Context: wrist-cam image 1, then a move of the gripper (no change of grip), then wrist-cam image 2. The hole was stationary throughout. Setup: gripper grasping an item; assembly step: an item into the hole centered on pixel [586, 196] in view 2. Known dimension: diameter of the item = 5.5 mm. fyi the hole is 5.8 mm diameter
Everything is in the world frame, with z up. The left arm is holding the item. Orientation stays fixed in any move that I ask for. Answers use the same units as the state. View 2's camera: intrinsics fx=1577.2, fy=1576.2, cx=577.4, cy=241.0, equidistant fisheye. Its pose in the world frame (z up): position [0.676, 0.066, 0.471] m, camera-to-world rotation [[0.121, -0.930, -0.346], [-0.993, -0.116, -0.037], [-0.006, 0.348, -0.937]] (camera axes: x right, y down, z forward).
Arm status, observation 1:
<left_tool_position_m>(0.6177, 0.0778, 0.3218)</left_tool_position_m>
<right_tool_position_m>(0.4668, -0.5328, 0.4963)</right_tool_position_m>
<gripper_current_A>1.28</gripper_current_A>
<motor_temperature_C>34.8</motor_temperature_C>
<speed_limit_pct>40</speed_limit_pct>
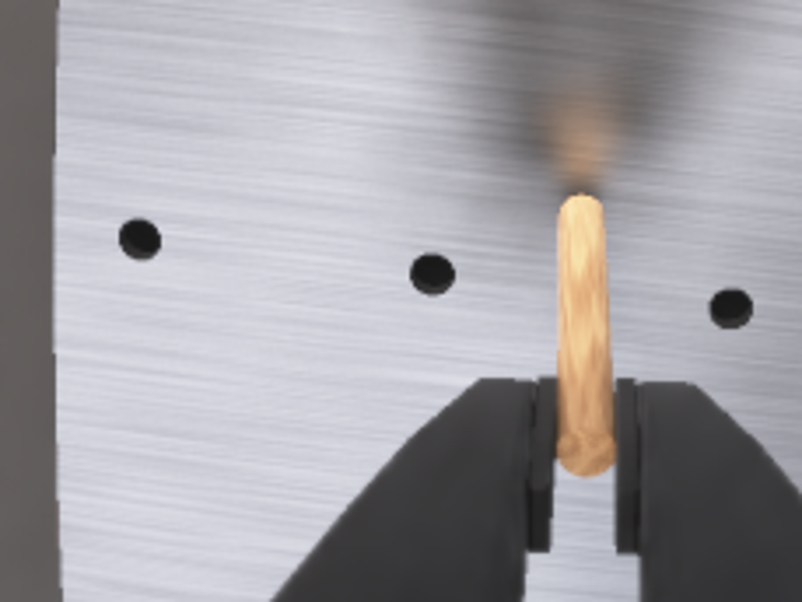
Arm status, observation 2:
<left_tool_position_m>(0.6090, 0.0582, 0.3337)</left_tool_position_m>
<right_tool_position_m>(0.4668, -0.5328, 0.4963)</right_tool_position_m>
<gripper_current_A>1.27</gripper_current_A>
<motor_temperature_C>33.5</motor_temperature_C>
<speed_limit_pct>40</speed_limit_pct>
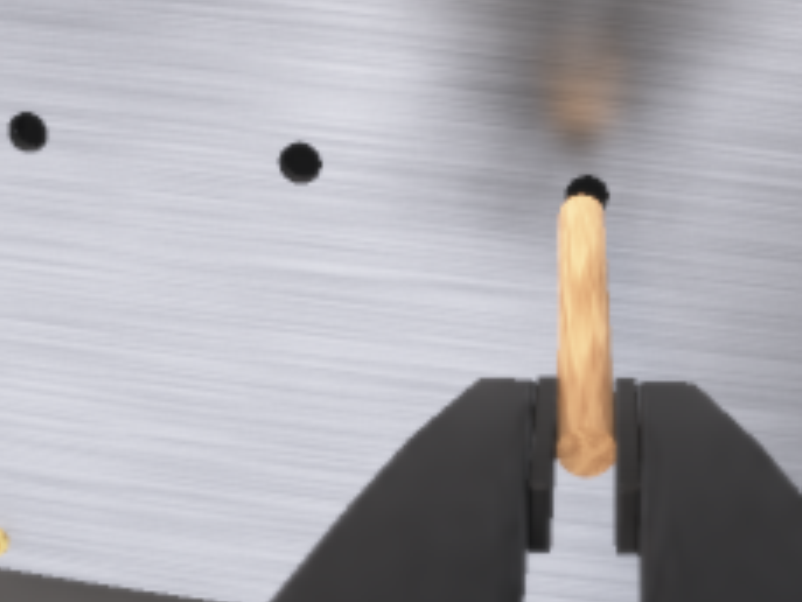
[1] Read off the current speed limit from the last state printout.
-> 40%
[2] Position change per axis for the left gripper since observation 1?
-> (-0.0087, -0.0196, 0.0119)
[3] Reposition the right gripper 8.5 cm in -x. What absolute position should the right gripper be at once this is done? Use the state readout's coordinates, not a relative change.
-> (0.3818, -0.5328, 0.4963)
